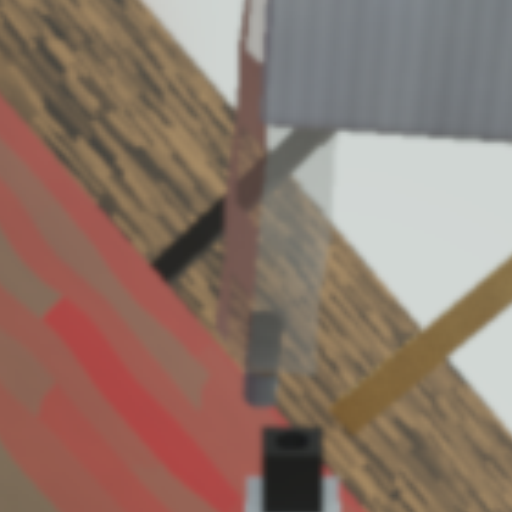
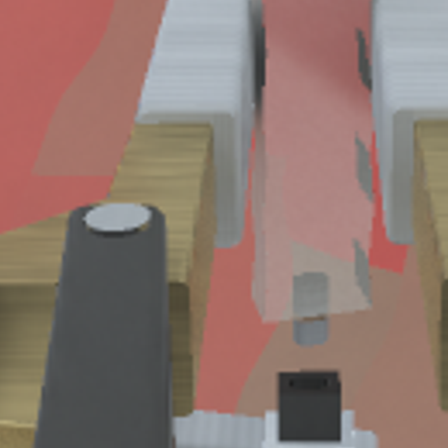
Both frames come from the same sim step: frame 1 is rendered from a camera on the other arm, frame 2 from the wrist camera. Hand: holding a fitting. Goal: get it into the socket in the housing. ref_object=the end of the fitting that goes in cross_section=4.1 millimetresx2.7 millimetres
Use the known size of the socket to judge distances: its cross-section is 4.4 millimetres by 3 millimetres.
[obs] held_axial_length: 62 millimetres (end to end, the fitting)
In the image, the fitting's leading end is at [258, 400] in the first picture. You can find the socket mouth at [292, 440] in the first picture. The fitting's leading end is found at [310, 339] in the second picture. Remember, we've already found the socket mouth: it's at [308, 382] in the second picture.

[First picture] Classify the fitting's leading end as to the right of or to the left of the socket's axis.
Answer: left
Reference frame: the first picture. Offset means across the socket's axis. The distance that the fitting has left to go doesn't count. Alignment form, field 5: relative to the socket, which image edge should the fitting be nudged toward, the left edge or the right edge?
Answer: Right edge
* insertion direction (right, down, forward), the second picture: [0.01, 0.97, 0.25]
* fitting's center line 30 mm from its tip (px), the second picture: [312, 95]
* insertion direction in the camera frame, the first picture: [0.00, 0.89, 0.46]
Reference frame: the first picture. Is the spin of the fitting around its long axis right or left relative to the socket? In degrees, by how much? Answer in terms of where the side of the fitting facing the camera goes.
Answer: right, 15 degrees
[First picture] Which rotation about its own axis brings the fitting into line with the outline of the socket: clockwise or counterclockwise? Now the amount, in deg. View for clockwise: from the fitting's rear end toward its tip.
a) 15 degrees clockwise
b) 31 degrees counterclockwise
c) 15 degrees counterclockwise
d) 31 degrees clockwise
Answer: a
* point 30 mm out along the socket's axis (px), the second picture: [305, 128]
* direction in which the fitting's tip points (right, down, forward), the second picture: [-0.01, 0.94, 0.35]
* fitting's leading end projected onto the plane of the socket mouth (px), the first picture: [258, 439]
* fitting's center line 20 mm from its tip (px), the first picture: [279, 181]
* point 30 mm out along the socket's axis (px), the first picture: [292, 107]
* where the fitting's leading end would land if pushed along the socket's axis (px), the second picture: [311, 370]
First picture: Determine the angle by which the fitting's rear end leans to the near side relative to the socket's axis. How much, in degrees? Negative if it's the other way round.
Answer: -1
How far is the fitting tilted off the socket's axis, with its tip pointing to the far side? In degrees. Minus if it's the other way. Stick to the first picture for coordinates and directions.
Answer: -1
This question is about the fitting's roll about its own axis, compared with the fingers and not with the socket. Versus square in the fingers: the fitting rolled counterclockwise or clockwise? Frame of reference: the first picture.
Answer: counterclockwise
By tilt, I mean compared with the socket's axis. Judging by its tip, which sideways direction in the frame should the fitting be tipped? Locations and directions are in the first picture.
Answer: Right
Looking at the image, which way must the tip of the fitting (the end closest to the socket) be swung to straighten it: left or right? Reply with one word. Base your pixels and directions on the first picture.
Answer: right
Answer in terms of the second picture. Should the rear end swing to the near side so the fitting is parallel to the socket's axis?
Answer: no
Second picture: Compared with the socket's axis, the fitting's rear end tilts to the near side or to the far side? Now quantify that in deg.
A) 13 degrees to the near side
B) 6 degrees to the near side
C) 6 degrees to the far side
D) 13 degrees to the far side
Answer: B
